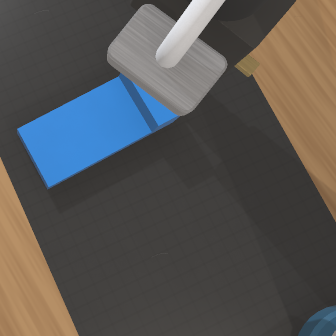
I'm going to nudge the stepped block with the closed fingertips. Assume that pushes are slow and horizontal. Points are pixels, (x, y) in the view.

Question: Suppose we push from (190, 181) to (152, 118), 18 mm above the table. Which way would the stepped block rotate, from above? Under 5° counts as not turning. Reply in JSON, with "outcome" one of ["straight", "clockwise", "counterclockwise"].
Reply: {"outcome": "counterclockwise"}

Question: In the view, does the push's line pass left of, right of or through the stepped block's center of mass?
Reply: Right of it

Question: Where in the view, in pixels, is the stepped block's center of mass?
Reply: (107, 118)

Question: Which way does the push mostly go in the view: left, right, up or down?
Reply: up
